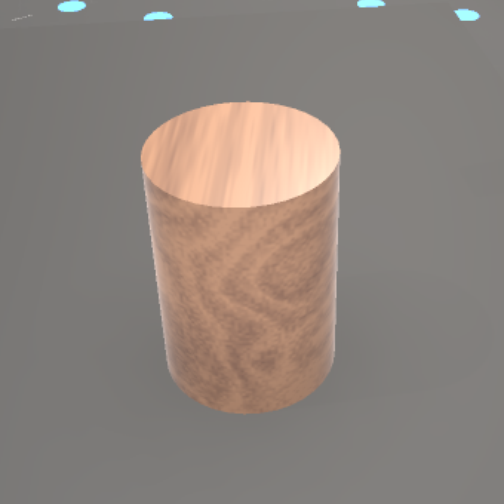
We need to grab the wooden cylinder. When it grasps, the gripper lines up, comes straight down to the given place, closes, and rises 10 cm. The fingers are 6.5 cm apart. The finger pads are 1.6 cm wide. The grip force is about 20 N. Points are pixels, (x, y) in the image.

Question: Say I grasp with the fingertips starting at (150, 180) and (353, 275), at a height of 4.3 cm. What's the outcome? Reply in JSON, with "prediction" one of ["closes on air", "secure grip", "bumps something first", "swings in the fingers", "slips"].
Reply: {"prediction": "secure grip"}
